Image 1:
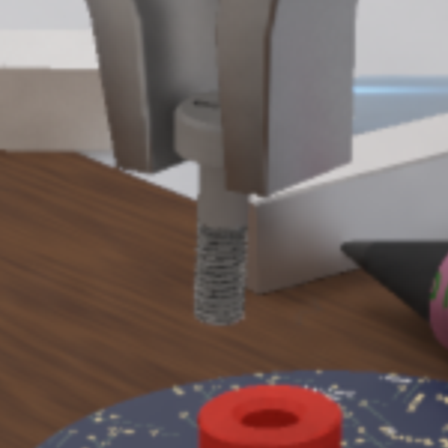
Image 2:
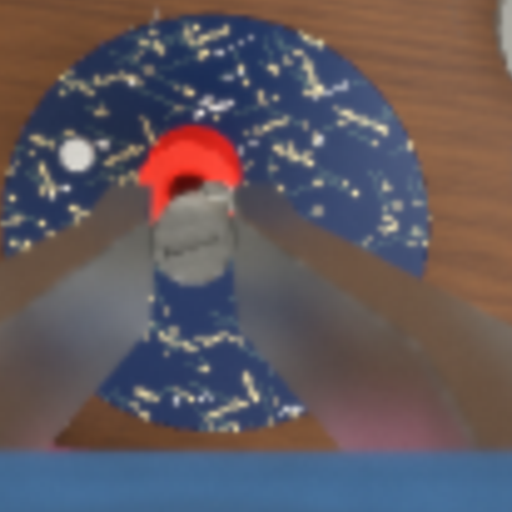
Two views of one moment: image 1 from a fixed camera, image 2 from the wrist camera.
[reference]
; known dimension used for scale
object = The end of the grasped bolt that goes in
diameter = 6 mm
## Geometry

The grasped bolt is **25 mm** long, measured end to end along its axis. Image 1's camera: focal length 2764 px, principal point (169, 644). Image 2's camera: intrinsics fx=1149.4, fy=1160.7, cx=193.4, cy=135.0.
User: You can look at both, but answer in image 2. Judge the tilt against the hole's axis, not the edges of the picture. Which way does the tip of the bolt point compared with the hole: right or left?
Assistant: Right
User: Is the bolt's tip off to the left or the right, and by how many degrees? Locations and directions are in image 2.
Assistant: The right, 6°
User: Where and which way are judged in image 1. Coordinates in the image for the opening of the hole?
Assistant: (269, 412)
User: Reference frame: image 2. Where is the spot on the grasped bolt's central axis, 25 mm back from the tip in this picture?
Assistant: (191, 243)
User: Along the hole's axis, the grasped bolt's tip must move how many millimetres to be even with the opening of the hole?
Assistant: 11.8 mm
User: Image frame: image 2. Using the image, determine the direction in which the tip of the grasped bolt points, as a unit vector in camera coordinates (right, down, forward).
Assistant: [0.16, -0.19, 0.97]
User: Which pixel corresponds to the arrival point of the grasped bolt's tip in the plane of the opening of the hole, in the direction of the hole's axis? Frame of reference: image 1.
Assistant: (222, 408)
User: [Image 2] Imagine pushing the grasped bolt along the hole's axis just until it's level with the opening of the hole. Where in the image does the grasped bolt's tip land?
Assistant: (219, 180)
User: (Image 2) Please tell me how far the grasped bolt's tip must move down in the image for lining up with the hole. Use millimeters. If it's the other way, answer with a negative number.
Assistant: 2.5
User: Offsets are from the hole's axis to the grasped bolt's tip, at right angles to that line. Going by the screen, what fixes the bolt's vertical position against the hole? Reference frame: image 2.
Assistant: Bring it lower
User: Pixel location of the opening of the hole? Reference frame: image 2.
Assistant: (187, 194)
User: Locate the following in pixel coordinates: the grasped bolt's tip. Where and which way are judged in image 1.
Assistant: (219, 315)
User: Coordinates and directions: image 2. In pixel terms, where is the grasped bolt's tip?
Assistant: (216, 198)
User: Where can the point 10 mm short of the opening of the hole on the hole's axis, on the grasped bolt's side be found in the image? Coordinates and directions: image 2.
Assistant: (183, 210)
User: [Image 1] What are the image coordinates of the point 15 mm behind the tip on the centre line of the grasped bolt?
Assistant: (223, 195)
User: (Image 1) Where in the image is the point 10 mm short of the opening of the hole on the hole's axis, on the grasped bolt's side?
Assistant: (267, 333)
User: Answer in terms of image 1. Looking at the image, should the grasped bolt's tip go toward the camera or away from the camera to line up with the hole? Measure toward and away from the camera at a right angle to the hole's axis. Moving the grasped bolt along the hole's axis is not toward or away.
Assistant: toward
